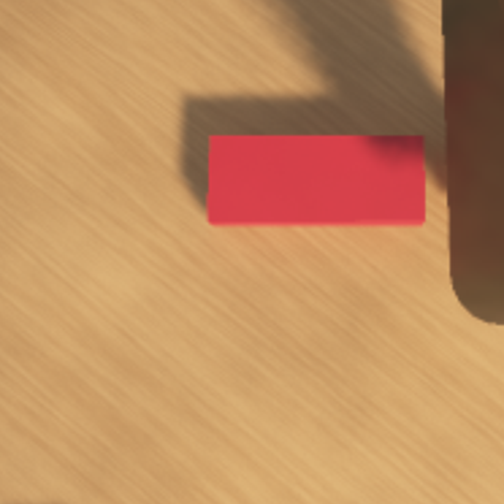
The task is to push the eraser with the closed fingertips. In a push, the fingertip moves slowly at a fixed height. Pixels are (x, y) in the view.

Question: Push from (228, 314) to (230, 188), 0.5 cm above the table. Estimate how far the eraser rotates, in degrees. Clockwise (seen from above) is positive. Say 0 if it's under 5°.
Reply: 25
